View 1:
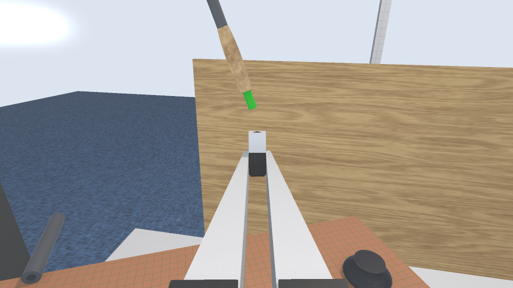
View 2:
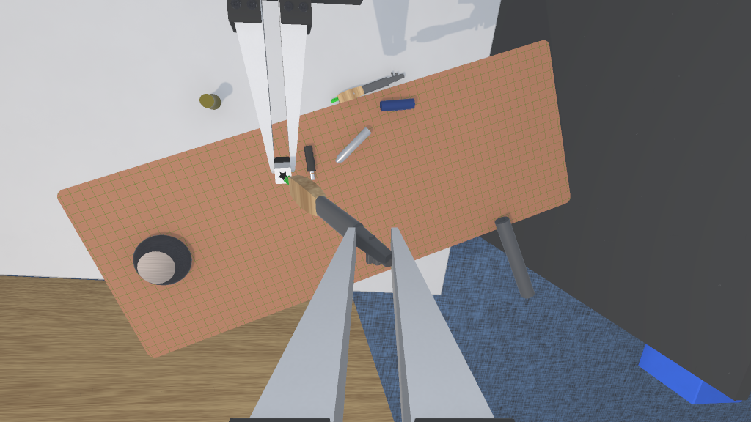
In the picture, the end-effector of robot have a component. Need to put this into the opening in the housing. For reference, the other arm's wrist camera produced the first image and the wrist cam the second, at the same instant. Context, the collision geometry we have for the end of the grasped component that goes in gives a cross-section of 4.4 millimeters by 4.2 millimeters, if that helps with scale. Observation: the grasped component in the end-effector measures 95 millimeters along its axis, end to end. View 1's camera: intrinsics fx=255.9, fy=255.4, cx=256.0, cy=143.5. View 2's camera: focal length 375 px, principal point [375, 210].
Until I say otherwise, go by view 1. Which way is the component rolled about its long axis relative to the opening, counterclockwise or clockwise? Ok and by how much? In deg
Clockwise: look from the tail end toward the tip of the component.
Unclear from this view: somewhere between 12 deg clockwise and 21 deg counterclockwise. I'd look again from closer, or from another side.

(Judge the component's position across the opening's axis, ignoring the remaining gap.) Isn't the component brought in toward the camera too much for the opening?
Yes

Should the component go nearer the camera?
No

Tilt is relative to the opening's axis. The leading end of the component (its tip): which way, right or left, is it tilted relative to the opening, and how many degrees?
Right, 20°
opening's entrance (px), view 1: [257, 132]
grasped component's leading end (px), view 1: [253, 108]
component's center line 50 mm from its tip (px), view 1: [216, 11]
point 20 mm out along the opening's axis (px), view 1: [256, 94]
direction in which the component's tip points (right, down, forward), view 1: [0.35, 0.92, 0.18]
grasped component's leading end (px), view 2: [287, 178]
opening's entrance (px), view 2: [283, 175]
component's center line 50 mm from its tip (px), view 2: [330, 212]
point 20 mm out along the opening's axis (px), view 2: [283, 188]
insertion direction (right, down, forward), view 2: [-0.24, -0.41, 0.88]
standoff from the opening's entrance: 12.6 mm
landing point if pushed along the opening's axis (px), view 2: [286, 171]
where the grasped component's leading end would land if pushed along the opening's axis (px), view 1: [253, 132]

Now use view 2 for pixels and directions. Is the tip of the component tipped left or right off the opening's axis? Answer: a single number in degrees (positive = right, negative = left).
-20

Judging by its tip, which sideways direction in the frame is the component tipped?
Left

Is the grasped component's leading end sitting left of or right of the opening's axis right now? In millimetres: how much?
right, 2.0 mm

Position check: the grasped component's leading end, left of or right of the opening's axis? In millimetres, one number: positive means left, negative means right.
-2.0
